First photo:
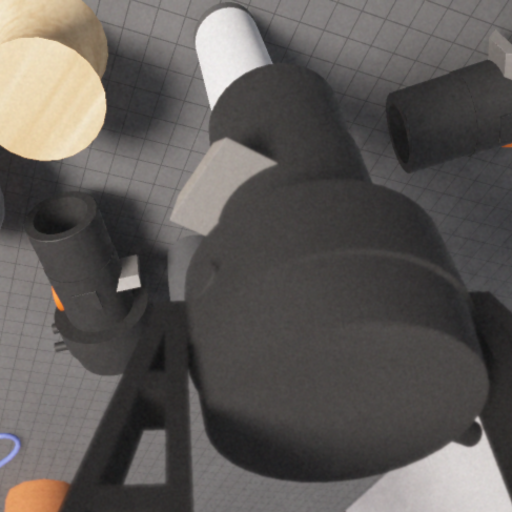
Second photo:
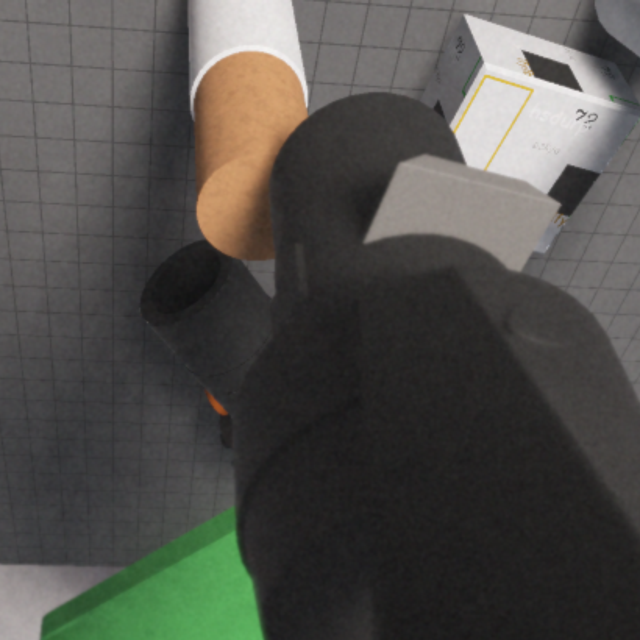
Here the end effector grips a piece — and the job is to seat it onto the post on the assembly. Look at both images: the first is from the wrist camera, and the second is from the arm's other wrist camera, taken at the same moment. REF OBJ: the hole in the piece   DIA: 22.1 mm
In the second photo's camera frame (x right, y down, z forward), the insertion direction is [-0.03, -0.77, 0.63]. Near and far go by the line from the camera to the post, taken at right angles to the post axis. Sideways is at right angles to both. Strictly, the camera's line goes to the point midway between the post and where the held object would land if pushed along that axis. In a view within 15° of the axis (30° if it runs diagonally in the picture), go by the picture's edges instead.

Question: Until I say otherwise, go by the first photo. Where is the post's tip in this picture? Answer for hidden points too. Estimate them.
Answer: x=273, y=179

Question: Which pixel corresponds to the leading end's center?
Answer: x=273, y=126

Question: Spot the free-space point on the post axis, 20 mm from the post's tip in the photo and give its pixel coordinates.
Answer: x=289, y=228

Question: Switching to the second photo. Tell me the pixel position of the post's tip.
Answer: x=259, y=210

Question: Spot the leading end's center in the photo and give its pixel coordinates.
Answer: x=365, y=185

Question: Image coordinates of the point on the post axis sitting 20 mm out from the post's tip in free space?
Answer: x=267, y=290

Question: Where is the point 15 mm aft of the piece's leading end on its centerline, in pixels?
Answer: x=377, y=240

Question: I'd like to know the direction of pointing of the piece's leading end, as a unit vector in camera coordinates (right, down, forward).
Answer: [-0.01, -0.73, 0.68]

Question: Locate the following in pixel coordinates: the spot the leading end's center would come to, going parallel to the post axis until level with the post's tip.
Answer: x=362, y=172

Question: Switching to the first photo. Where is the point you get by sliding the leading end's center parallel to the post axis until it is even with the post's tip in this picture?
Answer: x=270, y=118

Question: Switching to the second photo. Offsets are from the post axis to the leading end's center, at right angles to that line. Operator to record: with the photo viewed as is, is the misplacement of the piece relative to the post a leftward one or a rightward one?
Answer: Rightward

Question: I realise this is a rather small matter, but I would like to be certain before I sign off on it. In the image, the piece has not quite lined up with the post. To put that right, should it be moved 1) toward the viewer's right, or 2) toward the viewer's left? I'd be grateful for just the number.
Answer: 2

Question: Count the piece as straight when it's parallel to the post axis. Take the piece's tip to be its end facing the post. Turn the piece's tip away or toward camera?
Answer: toward

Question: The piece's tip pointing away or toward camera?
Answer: away

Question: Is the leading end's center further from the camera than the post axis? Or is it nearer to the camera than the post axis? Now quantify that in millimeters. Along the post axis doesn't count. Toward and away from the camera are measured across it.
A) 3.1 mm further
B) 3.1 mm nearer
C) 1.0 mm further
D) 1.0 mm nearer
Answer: B

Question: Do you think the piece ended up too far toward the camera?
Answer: Yes
